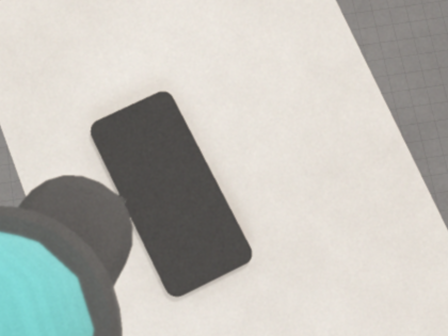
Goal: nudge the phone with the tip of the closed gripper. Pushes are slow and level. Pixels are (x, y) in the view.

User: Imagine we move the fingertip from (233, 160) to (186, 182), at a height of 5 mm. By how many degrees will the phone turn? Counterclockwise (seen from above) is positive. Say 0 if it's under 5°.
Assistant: 0
